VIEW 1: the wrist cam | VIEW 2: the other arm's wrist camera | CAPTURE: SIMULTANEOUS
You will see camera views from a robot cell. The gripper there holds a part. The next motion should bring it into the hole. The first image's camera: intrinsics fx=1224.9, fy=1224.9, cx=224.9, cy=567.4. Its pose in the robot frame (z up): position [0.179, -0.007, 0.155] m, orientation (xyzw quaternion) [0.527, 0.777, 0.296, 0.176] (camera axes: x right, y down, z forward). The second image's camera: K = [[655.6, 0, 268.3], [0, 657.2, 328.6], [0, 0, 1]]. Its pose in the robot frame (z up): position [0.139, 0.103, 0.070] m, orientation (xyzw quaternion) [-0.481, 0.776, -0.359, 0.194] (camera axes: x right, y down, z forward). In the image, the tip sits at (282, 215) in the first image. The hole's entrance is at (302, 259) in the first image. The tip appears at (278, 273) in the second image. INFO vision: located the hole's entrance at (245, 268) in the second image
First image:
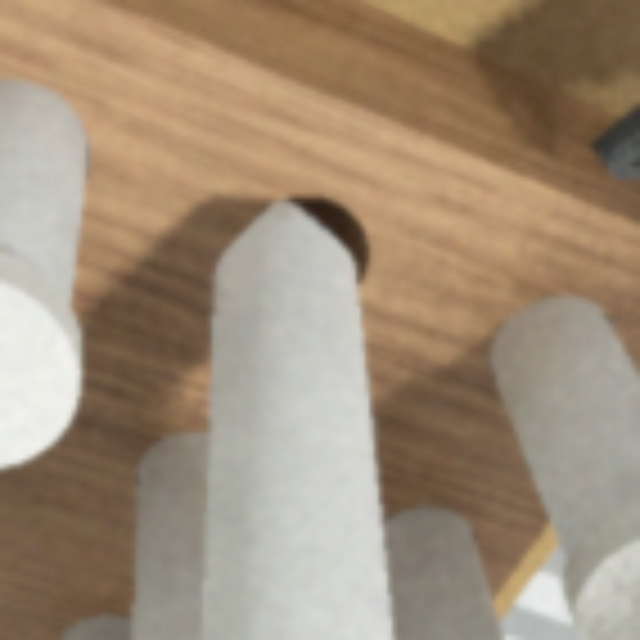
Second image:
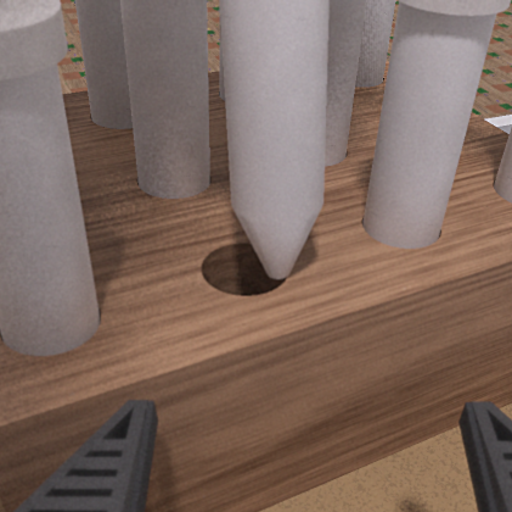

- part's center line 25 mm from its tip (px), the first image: (286, 310)
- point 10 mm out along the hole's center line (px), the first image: (308, 288)
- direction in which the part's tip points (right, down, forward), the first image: [0.01, -0.74, 0.67]
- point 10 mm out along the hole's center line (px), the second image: (246, 234)
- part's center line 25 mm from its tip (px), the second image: (277, 175)
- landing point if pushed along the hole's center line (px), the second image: (278, 275)
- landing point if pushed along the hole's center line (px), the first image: (282, 214)

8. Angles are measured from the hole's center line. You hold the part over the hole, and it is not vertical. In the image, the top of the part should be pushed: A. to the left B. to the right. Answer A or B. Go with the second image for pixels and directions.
B

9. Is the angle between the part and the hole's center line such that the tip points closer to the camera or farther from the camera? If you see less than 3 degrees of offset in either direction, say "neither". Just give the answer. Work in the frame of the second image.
closer

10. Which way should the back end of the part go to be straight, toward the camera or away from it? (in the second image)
Toward the camera, by 7°.

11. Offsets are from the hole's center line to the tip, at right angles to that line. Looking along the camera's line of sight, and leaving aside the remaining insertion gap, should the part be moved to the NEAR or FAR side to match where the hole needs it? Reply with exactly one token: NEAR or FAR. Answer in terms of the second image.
FAR

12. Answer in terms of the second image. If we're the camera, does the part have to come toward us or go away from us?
away from us
